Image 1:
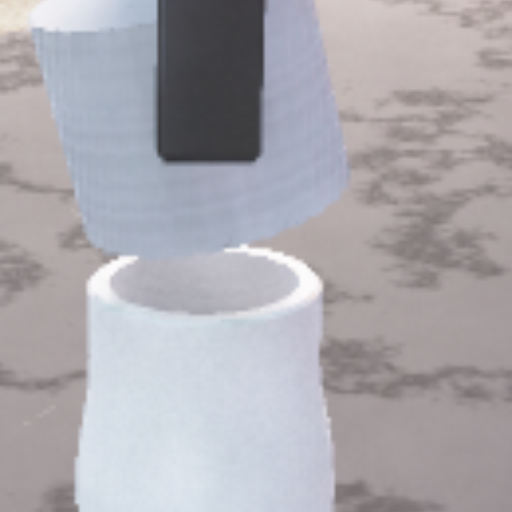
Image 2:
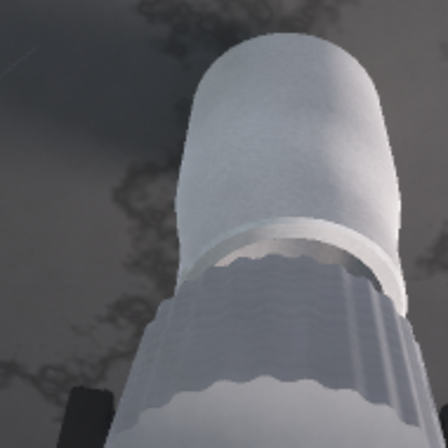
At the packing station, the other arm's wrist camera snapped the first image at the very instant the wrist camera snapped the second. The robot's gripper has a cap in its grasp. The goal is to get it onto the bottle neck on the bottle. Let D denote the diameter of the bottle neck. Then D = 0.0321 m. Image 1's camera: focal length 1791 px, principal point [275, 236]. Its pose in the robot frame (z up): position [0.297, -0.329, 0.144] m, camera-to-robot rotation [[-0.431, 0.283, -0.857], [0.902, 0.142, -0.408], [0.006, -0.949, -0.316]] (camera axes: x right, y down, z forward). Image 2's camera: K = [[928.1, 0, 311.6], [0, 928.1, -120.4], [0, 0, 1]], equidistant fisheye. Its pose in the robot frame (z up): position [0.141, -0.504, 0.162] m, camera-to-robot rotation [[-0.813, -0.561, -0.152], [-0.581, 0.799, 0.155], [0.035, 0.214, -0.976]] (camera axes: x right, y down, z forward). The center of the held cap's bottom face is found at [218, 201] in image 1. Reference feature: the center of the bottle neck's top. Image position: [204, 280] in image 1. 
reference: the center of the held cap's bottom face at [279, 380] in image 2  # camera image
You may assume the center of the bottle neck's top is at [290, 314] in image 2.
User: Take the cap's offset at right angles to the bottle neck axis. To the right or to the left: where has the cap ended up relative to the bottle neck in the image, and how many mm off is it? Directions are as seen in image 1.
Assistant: To the right, 1.9 mm
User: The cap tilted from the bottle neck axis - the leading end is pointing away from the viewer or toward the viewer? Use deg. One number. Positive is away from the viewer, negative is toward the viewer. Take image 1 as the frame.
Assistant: 3
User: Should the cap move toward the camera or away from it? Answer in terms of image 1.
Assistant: away
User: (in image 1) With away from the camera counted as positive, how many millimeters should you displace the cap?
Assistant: 1.4 mm
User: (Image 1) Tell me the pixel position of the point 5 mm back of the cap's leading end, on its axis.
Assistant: [210, 167]
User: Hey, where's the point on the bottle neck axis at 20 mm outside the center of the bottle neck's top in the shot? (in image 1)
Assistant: [203, 139]
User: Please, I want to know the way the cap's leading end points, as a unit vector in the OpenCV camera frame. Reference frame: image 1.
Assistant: [0.21, 0.91, 0.36]
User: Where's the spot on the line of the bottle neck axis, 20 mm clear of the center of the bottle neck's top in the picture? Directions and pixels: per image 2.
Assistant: [293, 414]
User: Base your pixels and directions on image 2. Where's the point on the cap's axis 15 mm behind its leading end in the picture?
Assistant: [277, 443]
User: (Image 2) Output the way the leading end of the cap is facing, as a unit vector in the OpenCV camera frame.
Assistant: [-0.01, 0.01, 1.00]
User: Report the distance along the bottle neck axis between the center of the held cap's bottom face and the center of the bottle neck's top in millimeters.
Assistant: 11.8 mm
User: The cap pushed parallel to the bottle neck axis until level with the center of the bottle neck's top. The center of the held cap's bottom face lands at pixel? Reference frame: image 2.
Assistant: [279, 323]
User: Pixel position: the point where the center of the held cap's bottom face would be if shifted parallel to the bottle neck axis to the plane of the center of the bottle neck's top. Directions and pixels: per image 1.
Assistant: [218, 283]
